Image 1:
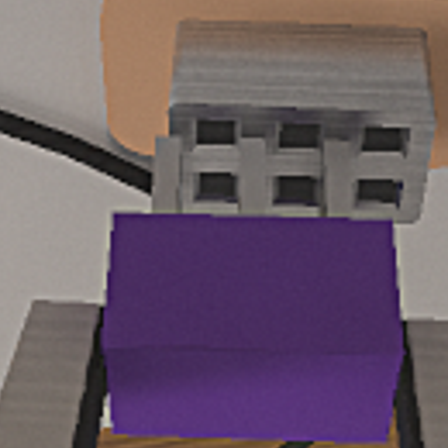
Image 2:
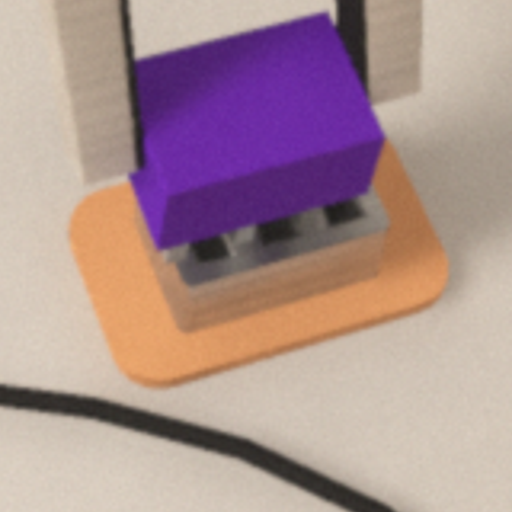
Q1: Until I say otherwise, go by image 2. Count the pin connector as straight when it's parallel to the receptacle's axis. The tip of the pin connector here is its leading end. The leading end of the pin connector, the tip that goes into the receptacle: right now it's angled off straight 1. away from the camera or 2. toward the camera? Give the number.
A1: 1
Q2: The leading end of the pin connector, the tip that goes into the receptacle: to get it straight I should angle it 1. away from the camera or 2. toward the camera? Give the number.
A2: 2
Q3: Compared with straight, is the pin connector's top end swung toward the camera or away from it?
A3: The top end is swung toward the camera.
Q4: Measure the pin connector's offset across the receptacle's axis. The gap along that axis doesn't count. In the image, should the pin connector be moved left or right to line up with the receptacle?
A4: Right
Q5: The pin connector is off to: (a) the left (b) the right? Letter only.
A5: a
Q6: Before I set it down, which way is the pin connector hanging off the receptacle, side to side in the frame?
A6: Left
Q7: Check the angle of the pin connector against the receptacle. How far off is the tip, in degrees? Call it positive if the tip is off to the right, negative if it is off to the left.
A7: -2.8°
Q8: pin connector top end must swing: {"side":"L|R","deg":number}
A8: {"side":"L","deg":2.8}
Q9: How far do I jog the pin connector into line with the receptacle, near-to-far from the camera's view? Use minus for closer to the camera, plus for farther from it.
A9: +3 mm
